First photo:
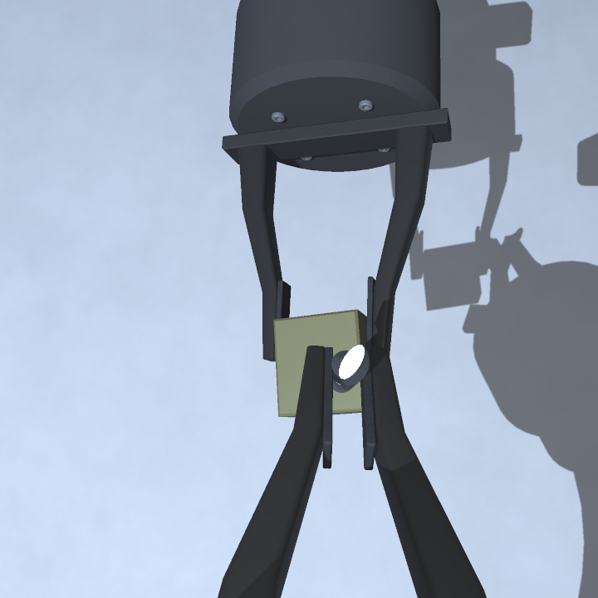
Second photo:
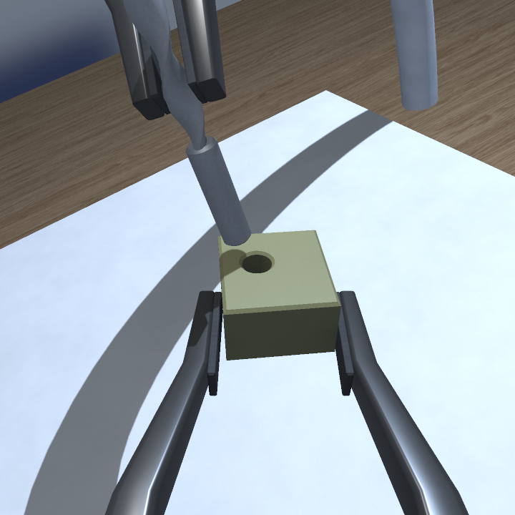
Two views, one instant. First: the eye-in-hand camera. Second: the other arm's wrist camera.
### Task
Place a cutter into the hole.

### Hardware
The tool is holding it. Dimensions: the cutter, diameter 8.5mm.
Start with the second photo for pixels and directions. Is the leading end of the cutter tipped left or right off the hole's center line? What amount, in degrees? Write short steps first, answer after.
Leading end at (238, 238)
50 mm back along its center line: (171, 71)
If it were straight, that would be at (232, 62)
The difference has a component of 61.9 px left
At about 4.35 px/mm, that's 61.9 / 4.35 = 14.2 mm
Its back end leans asin(14.2 / 50) = 16° that way, so its leading end points right
Answer: 16° right
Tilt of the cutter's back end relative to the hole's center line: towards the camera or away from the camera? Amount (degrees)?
1° away
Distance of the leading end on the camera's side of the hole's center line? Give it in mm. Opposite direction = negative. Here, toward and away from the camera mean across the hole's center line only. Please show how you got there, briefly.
The second photo: leading end at (238, 238), hole at (256, 261)
The first photo: leading end at (341, 380), hole at (330, 368)
Let g be the gap along the axis, d the offset away from the second photo's camera, and s the offset to the right in the second photo
s ≈ -5.3 mm
In the second photo it looks 6.7 mm out along the axis: 0.78 g + 0.63 d + 0.01 s = 6.7
In the first photo it looks 2.4 mm across the axis (down is positive): 0.96 d + 0.3 s = 2.4
Solving: g = 5.3 mm, d = 4.2 mm
Answer: -4.2
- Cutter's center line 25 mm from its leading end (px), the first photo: (344, 375)
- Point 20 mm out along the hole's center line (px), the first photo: (313, 363)
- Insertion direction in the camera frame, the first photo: [0.32, 0.19, 0.93]
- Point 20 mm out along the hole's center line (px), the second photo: (256, 203)
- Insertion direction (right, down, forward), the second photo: [0.00, 0.78, 0.62]
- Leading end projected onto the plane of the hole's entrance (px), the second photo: (238, 253)
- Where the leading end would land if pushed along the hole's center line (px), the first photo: (345, 381)
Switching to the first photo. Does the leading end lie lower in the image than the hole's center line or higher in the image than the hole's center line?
Lower
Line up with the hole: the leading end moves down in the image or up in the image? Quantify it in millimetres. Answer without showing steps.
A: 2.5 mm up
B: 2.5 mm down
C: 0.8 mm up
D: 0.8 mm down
A
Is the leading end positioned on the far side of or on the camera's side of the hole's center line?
Camera's side
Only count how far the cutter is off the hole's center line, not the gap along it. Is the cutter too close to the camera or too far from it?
Too close
